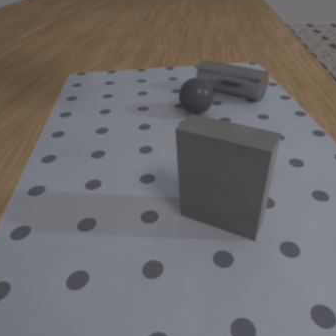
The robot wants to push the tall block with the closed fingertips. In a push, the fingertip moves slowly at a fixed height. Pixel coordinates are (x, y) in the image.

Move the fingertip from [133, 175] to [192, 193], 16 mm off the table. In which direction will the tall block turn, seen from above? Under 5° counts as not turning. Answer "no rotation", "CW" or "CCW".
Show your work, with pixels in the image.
In the image, it goes mostly right.
The center of mass is at [224, 179]. Projected to the push's height, it's at [222, 203].
The push's line passes through the center of mass.
Pushing right, through the center of mass, slides it with almost no turn.
Answer: no rotation
